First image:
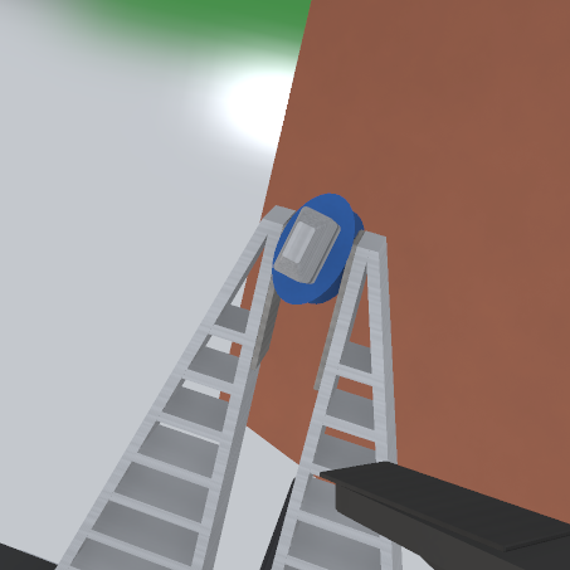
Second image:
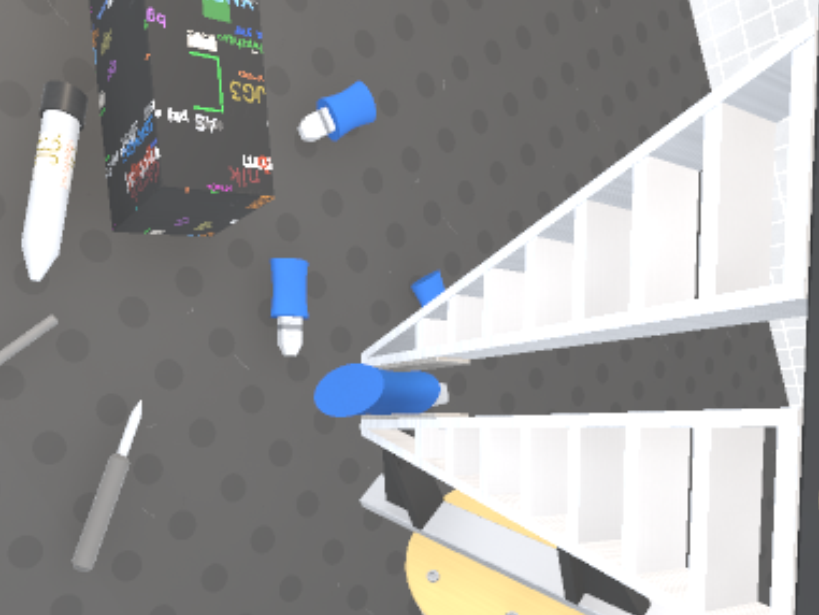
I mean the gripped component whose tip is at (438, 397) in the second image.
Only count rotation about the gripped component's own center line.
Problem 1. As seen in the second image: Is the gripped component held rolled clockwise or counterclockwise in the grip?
Counterclockwise
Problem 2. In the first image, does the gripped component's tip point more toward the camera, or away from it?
Toward
